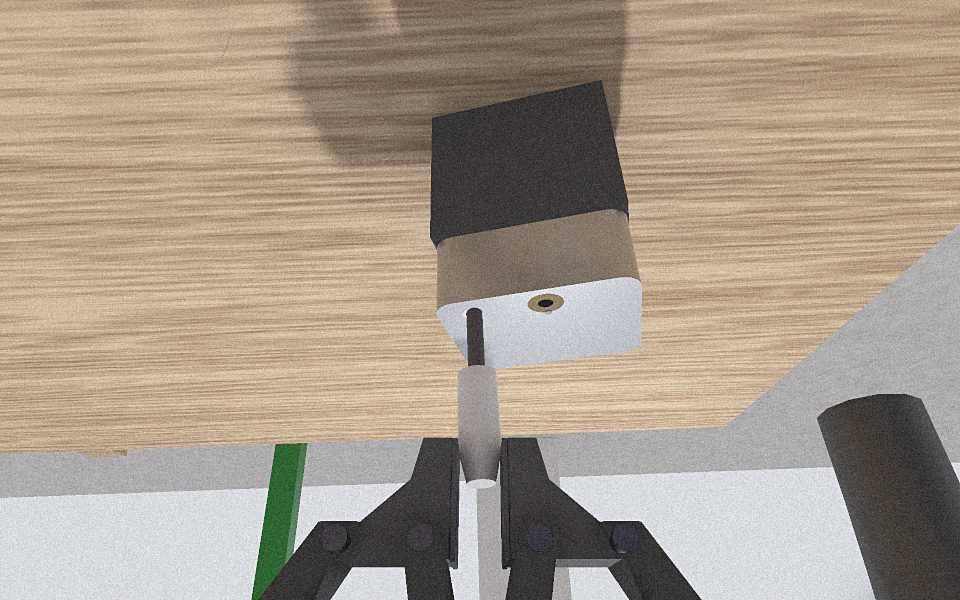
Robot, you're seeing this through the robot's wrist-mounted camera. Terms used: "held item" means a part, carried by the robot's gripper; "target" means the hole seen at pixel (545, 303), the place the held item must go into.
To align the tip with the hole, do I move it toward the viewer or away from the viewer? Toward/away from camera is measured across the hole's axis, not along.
away
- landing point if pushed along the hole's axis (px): (473, 278)
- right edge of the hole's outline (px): (553, 302)
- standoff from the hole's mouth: 10 mm
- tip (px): (474, 310)
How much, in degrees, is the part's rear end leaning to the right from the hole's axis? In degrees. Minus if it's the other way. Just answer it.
1
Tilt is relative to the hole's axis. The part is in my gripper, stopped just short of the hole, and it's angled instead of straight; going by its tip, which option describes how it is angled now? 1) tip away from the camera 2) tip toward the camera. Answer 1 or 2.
1
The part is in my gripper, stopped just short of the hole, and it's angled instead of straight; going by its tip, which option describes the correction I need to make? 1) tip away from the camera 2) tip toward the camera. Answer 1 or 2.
2
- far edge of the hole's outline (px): (545, 307)
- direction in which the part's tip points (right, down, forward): [-0.04, -0.81, 0.58]
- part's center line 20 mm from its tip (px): (477, 382)
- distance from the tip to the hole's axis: 24 mm
